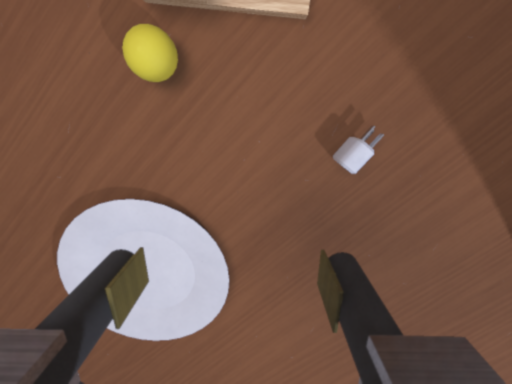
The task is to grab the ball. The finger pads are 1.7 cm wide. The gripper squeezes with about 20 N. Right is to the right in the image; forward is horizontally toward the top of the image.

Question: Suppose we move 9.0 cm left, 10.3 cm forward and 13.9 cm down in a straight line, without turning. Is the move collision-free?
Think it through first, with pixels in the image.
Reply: Path of the gripper's tip: [232, 265] to [134, 48]
Height above the table: 19.1 cm to 5.2 cm
Nothing is in the way.
Answer: Yes
